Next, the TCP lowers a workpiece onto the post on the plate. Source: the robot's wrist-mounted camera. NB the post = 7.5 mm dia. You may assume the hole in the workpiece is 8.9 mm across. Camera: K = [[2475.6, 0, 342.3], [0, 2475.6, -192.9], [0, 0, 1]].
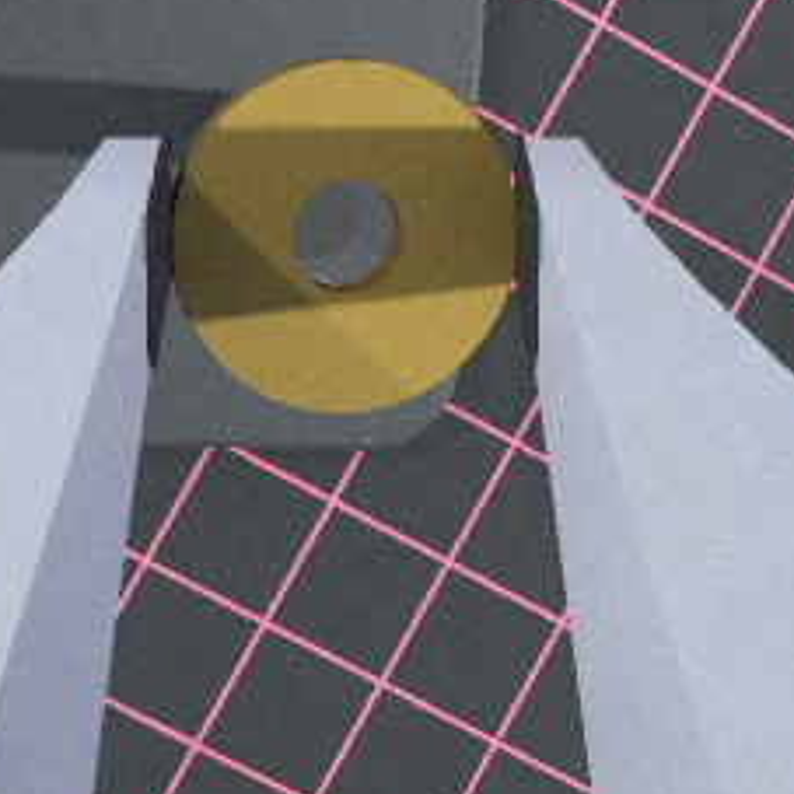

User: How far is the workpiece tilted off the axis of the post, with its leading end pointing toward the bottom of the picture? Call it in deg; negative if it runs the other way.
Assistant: 2

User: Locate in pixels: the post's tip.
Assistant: (316, 214)

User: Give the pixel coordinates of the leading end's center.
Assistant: (337, 228)

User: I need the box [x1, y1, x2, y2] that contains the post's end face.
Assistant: [272, 170, 360, 259]

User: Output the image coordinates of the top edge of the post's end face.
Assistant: (316, 170)

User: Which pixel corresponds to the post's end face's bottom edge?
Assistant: (316, 259)

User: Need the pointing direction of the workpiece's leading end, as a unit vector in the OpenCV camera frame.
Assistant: [-0.19, 0.01, 0.98]

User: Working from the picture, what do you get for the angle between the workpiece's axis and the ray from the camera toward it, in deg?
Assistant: 14°

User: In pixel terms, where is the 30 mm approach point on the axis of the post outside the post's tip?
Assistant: (385, 294)

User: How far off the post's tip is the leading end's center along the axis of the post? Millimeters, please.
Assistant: Unclear from nearly end-on: about 0 to 18 mm. A side view would help.

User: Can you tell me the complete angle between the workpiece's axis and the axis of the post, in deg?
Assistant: 2°

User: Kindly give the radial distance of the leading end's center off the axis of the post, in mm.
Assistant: 1.0 mm
